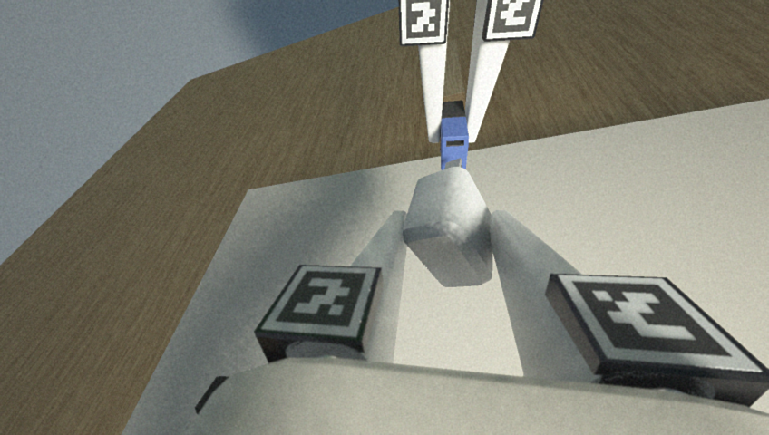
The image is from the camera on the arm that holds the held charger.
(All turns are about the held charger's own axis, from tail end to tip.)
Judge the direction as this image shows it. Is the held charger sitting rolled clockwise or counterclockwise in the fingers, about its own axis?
Counterclockwise

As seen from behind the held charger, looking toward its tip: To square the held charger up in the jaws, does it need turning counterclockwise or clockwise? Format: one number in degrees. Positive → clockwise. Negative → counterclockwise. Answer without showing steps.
28

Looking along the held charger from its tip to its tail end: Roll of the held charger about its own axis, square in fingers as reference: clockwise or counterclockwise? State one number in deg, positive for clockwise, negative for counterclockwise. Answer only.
28
